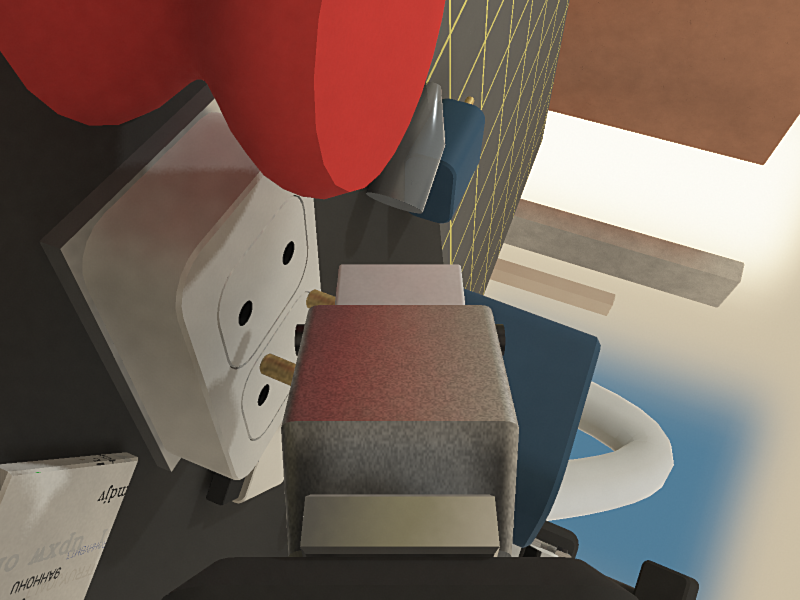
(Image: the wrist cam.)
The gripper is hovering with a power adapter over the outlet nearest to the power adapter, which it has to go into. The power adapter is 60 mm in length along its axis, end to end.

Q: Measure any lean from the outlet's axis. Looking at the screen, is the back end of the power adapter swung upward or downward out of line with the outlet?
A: downward
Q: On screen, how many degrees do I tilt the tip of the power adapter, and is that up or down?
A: 2°, down
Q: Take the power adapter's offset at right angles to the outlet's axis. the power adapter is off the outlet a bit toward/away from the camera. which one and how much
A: toward, 4.9 mm
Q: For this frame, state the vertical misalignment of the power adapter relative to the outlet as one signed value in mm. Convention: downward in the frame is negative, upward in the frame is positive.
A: -8.0 mm
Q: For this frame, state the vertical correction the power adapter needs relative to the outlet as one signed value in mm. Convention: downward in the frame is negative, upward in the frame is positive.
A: +8.0 mm
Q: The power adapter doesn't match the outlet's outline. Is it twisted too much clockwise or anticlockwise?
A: clockwise
